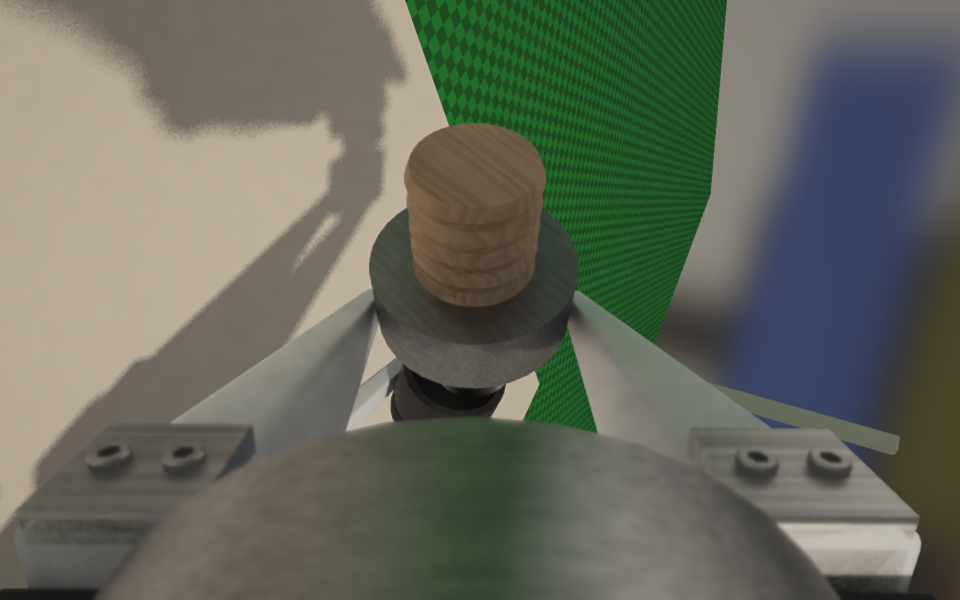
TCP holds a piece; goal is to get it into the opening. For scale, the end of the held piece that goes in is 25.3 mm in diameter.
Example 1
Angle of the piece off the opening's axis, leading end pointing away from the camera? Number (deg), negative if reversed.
10.1

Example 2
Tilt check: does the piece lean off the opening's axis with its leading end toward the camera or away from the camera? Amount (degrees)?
Away, 10.1 deg

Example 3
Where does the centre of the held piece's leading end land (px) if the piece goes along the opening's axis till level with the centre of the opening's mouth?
(468, 373)

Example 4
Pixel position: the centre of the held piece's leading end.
(473, 364)

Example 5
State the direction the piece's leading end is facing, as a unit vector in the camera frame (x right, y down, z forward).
[-0.01, 0.63, 0.78]

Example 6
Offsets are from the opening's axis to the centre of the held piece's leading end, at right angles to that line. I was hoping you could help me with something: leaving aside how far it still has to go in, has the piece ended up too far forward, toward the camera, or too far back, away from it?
back

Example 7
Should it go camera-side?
Yes.

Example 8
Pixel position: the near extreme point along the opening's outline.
(439, 405)

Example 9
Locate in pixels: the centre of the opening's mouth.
(455, 371)

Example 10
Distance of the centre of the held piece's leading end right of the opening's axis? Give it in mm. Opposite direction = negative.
4

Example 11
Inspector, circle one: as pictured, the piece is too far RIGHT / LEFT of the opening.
Right

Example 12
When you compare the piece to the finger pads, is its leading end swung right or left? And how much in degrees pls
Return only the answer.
0.0 deg

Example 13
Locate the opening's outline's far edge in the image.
(470, 341)

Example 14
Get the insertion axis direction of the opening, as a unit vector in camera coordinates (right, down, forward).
[-0.29, 0.67, 0.69]

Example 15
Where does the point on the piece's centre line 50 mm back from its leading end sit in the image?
(474, 255)

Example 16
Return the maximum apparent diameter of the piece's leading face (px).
76 px

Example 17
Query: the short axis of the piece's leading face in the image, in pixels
64 px

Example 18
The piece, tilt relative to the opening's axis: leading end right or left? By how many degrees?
Right, 13.5 deg

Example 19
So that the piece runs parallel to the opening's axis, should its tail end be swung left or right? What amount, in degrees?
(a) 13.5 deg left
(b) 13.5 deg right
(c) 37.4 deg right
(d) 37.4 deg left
b

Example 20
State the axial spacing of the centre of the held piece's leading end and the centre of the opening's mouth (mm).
5 mm
